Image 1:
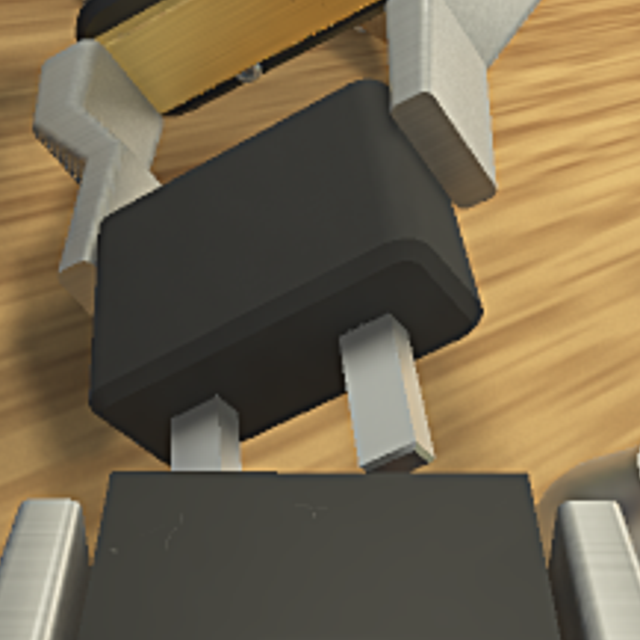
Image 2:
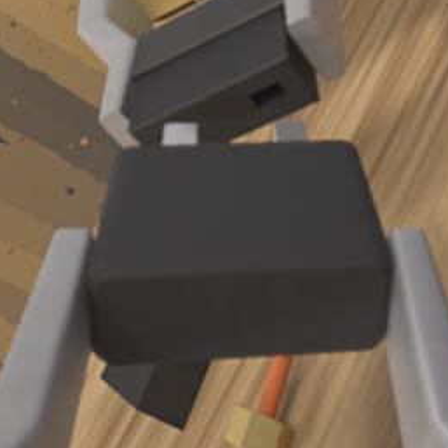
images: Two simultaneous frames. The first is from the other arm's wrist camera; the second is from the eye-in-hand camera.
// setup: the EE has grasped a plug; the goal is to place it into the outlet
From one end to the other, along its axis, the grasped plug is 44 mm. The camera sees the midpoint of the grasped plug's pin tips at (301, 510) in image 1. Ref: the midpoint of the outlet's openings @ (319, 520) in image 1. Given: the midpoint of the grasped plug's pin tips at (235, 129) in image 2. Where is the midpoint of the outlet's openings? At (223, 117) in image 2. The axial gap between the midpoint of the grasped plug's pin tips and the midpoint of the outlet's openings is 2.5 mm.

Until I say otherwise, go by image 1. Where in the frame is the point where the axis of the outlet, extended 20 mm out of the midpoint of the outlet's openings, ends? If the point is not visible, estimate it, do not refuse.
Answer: (319, 358)
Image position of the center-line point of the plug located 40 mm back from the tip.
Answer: (268, 207)
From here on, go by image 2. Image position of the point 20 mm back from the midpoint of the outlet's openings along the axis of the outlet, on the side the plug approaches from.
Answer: (220, 197)
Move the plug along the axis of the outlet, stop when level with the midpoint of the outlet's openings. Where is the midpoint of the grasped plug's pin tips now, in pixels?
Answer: (235, 120)
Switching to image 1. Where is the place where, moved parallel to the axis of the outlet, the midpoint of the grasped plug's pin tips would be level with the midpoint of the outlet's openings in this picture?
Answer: (301, 534)
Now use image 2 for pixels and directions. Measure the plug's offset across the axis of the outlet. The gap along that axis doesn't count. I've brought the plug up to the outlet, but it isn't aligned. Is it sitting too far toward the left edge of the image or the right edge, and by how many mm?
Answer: The right edge, 3 mm
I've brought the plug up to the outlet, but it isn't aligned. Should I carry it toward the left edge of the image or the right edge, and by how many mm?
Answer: The left edge, 3 mm
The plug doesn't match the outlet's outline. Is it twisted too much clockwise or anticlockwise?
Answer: clockwise
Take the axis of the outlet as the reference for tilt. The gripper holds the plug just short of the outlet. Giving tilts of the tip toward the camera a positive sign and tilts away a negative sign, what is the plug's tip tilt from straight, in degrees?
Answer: -10°
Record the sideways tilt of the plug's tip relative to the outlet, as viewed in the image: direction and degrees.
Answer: Left, 2°
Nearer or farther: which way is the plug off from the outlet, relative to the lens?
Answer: Farther
